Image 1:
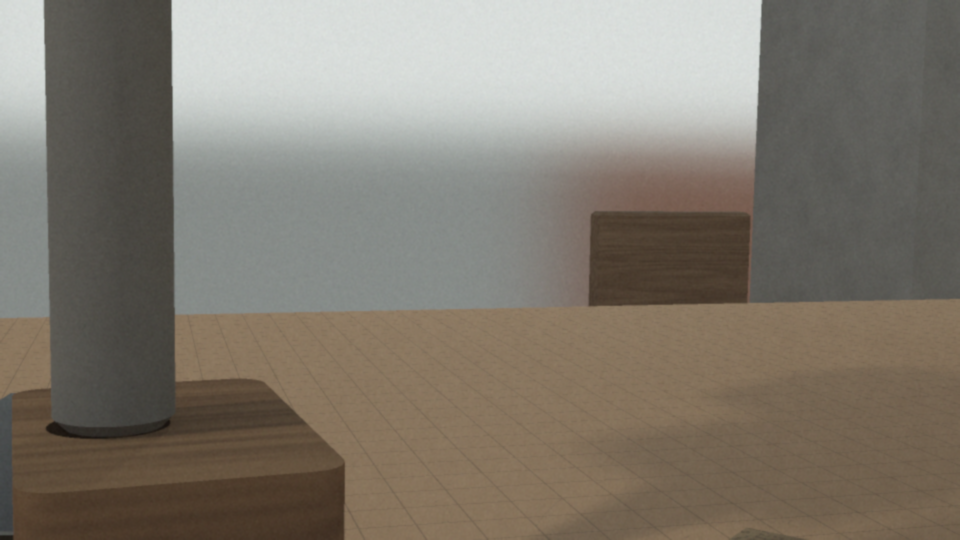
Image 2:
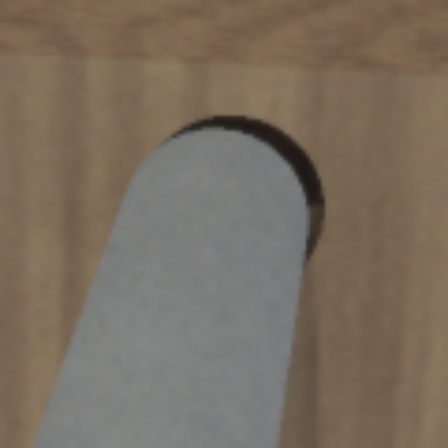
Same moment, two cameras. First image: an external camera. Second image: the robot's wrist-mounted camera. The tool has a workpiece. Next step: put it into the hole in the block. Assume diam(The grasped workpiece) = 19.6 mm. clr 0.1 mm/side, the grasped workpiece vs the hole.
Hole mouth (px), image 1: (108, 424)
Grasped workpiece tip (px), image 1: (114, 425)
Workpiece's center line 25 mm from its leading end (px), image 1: (112, 275)
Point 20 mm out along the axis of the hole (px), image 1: (107, 305)
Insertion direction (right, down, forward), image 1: [-0.02, 0.99, 0.10]
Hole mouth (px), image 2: (229, 209)
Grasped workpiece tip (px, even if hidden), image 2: (216, 216)
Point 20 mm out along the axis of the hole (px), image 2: (215, 268)
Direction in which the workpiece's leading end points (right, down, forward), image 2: [0.14, -0.49, 0.86]
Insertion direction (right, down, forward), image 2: [0.14, -0.49, 0.86]
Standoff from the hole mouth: 0 mm
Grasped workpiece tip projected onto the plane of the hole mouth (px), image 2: (216, 216)
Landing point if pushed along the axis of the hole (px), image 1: (114, 426)
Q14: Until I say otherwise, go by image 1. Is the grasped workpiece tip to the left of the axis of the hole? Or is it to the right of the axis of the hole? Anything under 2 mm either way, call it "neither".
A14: neither
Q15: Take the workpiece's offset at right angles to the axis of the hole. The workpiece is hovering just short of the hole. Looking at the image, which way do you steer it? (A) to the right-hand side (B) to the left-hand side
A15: B
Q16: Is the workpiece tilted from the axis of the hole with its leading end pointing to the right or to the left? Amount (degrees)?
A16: 0 degrees
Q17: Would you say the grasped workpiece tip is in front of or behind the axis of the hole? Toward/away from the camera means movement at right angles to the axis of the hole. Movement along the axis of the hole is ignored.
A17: In front
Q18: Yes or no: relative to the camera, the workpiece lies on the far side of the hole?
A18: No
